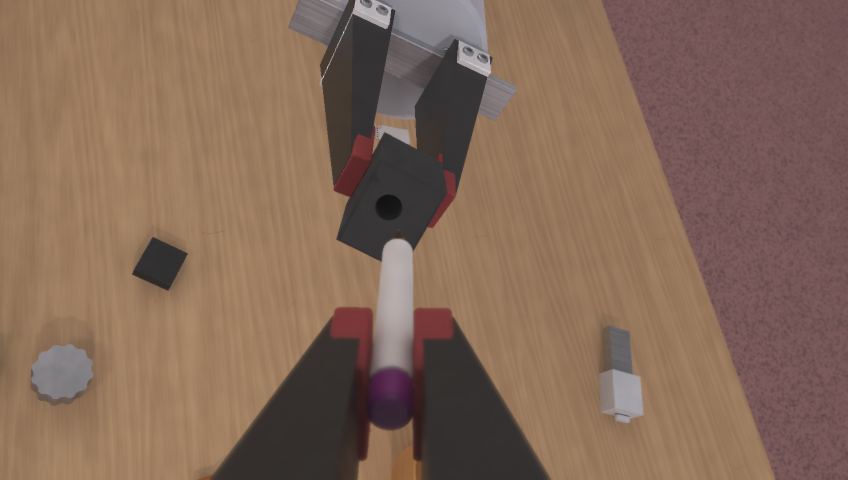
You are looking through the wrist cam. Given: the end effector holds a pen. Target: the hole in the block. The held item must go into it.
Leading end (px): (398,229)
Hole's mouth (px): (388,207)
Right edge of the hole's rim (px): (402,208)
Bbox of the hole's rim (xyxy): [375, 194, 402, 220]
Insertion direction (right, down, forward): [-0.01, -0.36, 0.93]
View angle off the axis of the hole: 18.7°
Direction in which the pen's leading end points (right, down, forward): [-0.01, -0.36, 0.93]
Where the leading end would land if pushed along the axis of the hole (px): (400,202)

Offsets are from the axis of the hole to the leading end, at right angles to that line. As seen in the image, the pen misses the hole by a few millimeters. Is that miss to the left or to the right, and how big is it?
To the right, 3.8 mm

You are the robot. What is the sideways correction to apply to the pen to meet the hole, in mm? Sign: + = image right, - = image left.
-3.8 mm

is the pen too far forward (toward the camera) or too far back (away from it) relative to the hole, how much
too far forward, 2.1 mm
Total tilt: 0.0°
